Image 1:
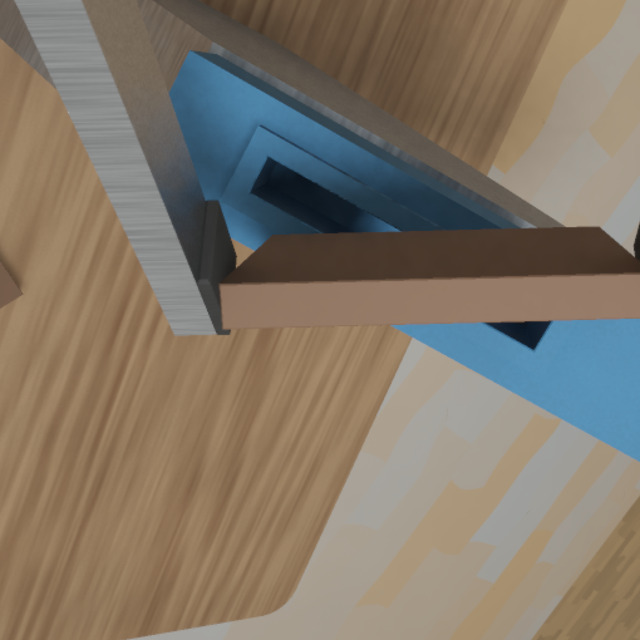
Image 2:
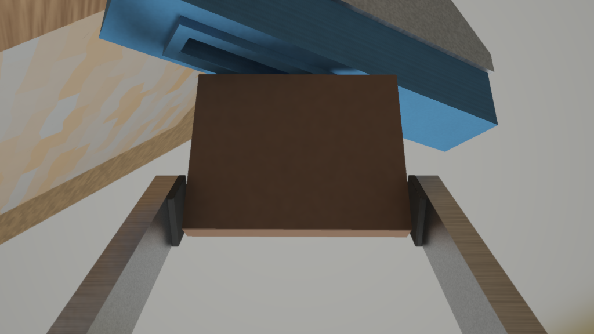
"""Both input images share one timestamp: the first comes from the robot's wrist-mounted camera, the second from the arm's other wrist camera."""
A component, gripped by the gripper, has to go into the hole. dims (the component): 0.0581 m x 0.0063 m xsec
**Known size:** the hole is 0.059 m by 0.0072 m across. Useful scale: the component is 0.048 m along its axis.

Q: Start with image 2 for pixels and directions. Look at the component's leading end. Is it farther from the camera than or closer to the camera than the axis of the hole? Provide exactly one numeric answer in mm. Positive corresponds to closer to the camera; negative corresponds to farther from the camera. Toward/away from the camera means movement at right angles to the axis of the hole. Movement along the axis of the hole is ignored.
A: 1.7
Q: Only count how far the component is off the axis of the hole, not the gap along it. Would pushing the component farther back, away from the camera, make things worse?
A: No
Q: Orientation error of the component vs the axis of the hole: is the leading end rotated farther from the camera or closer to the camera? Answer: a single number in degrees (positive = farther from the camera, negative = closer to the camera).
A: 0.0
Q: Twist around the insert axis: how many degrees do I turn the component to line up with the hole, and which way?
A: 31.0°, clockwise
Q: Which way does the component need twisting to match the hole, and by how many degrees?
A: Clockwise, 31.0°
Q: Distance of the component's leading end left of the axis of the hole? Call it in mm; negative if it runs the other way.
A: -5.8
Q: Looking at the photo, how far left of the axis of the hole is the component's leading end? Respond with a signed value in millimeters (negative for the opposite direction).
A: -5.8
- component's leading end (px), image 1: (436, 247)
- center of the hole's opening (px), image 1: (404, 256)
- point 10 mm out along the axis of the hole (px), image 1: (402, 265)
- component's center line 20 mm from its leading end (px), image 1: (436, 266)
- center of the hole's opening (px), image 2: (278, 78)
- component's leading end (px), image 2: (297, 80)
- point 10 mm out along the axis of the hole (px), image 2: (277, 106)
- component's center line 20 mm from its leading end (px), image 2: (297, 139)
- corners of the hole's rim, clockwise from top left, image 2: (189, 38), (362, 100), (349, 110), (180, 52)
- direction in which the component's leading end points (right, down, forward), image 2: [0.00, -0.91, 0.42]
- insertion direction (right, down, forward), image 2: [0.00, -0.91, 0.42]
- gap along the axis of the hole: 1.7 mm
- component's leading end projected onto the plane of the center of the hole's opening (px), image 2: (297, 75)
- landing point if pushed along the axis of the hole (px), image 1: (436, 246)
